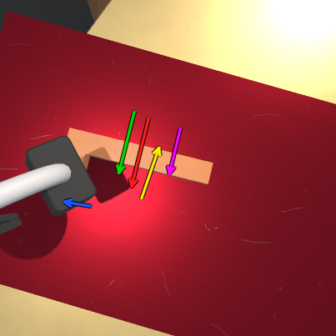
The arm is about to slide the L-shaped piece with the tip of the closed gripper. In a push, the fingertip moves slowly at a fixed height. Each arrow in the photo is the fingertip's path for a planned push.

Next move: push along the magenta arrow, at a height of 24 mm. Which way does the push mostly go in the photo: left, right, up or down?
down

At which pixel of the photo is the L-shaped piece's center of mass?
[121, 162]

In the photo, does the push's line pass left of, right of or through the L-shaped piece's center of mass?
Right of it

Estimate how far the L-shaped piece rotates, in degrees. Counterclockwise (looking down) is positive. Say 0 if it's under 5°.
-15
